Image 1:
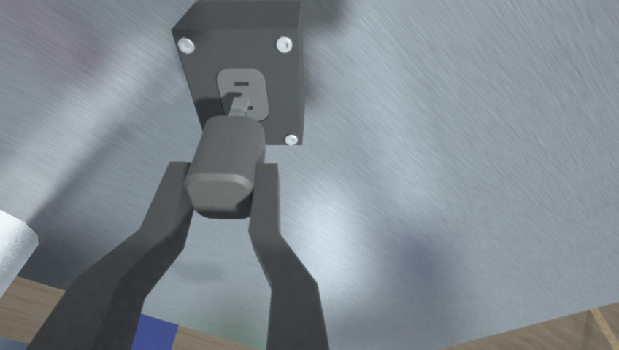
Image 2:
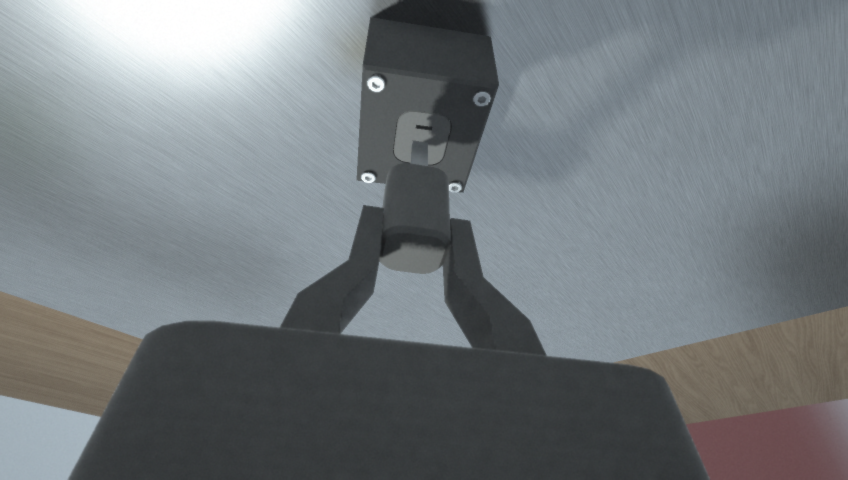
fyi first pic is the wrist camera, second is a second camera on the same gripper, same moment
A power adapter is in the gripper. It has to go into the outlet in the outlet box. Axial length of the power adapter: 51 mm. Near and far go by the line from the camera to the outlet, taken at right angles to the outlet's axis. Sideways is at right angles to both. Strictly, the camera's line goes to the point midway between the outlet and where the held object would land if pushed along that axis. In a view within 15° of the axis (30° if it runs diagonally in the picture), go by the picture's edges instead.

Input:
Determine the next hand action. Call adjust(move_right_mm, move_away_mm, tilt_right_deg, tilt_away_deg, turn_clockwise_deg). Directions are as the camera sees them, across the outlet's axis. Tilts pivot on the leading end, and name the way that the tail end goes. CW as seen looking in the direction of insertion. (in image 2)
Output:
adjust(1.8, 1.0, 1, 2, -2)
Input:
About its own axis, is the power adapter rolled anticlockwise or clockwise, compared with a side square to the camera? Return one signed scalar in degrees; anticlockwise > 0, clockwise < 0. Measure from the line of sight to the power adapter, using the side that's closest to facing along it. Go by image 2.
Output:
-9
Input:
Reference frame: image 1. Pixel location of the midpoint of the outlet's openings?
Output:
(243, 96)
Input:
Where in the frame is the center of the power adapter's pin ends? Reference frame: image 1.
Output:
(244, 110)
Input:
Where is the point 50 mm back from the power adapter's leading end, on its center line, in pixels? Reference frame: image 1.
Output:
(221, 198)
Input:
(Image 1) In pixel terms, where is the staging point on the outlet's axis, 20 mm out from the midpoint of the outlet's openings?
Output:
(235, 121)
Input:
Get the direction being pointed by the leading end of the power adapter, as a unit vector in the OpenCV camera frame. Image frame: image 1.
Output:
[0.01, -0.73, 0.69]
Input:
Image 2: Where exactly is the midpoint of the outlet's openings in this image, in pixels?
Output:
(421, 139)
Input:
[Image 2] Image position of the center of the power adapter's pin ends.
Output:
(417, 154)
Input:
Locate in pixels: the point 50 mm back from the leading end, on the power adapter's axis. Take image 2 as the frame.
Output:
(413, 251)
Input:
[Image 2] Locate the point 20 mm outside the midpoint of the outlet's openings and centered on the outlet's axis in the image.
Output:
(421, 173)
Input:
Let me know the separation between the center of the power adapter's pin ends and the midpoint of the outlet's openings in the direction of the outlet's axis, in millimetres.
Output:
11 mm
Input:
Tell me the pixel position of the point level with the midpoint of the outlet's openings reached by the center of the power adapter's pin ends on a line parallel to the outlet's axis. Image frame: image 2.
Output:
(417, 137)
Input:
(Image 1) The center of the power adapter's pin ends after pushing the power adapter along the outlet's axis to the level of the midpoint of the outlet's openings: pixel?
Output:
(247, 98)
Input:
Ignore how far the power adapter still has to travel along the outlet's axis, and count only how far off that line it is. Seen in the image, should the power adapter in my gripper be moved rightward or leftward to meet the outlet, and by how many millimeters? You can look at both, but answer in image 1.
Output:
Leftward, 2 mm
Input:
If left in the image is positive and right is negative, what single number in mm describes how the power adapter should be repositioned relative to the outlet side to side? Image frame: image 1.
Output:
+2 mm
